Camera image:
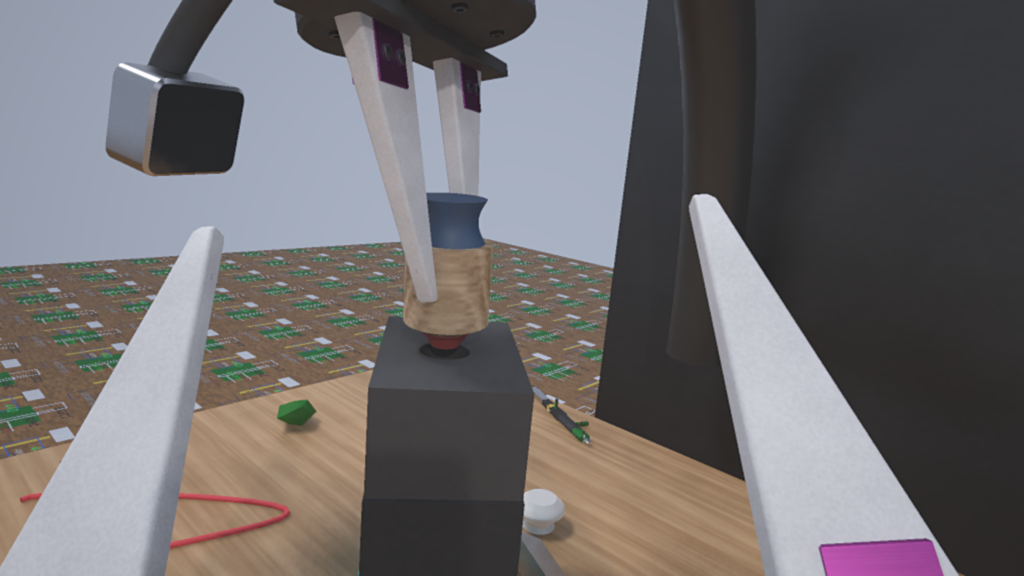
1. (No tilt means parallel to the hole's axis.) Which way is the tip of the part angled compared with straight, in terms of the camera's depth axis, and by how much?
Away from the camera, 3°
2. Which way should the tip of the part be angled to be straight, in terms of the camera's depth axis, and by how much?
Toward the camera, 3°
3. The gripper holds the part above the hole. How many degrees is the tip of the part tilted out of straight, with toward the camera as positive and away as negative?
-3°
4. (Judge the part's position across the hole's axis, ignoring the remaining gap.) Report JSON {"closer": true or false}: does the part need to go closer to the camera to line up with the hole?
{"closer": true}
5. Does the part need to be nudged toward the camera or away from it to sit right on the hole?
Toward it
